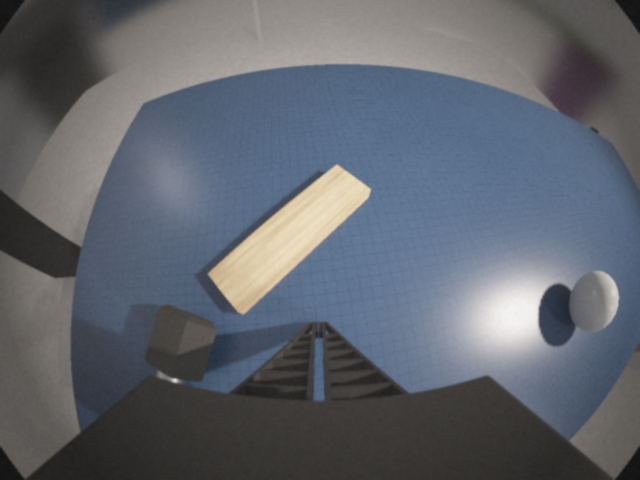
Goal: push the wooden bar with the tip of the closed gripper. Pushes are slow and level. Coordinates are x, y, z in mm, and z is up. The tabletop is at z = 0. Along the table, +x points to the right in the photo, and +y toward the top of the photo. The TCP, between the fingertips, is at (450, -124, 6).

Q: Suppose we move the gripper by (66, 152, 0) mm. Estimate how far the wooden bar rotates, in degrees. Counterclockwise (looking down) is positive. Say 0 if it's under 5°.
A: 0

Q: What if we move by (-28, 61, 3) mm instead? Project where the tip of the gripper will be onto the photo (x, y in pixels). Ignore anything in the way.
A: (281, 240)

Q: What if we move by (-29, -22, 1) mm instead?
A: (275, 354)

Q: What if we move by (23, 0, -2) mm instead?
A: (352, 324)

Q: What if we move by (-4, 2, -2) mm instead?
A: (312, 322)
